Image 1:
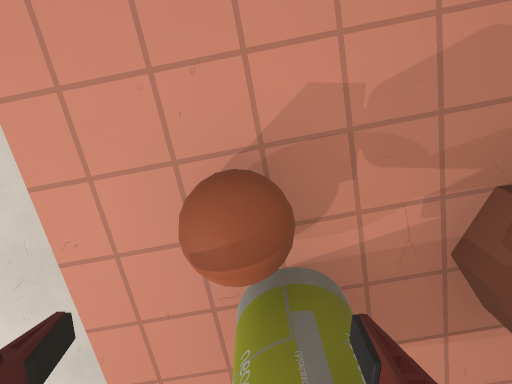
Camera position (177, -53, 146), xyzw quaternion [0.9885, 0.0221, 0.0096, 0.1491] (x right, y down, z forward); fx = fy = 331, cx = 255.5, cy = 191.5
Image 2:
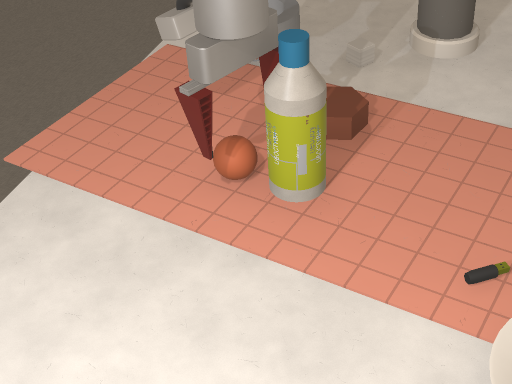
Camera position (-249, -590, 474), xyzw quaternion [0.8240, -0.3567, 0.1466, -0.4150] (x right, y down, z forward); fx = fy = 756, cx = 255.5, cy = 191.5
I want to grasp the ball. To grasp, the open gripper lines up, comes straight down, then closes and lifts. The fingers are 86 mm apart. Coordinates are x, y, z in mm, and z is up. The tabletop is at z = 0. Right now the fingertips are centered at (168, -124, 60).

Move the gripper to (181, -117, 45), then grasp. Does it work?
No.
